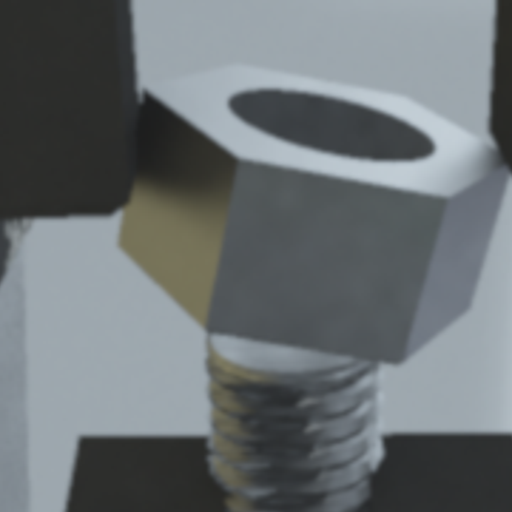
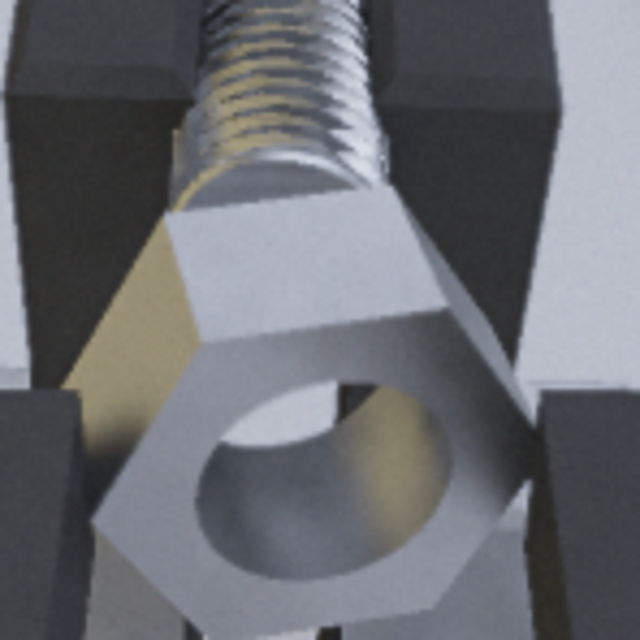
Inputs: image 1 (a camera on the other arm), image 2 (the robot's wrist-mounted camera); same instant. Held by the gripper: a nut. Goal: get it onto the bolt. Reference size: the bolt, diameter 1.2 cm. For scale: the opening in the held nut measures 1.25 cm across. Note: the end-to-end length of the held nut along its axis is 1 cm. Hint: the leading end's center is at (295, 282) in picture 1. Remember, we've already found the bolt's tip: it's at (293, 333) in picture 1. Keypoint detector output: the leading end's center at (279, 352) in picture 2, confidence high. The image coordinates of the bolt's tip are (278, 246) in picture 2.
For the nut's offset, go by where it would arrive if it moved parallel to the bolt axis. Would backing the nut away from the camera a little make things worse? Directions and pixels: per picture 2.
Yes
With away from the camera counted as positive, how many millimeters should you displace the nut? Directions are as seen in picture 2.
-3.0 mm
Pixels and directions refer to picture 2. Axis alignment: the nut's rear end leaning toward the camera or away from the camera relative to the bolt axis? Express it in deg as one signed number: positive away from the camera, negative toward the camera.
-1
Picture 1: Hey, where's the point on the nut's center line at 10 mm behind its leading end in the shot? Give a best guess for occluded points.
(331, 126)
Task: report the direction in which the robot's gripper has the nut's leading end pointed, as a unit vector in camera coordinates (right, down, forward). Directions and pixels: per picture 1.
[-0.21, 0.87, 0.44]
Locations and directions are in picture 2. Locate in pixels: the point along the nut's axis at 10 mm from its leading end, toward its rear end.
(324, 482)
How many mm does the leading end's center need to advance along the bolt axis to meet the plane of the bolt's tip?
5.0 mm
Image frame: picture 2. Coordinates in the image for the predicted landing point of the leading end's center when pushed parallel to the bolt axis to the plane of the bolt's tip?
(280, 292)
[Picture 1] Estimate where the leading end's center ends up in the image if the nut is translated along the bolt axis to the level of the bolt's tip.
(296, 354)
